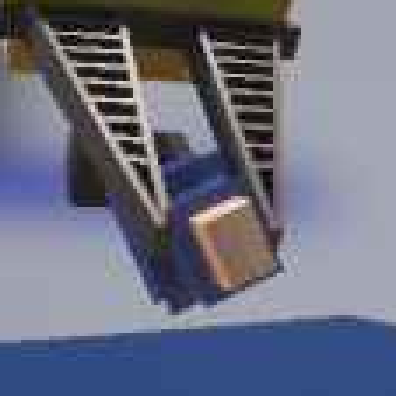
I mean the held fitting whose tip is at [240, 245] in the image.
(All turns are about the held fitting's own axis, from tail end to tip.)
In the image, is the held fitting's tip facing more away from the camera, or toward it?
Toward

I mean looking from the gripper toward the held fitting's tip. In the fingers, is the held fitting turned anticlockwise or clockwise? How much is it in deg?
Clockwise, 27°

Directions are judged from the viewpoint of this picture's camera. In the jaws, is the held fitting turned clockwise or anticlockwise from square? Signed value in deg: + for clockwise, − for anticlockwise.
-27

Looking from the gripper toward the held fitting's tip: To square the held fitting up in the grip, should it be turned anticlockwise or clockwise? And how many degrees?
Anticlockwise, 27°
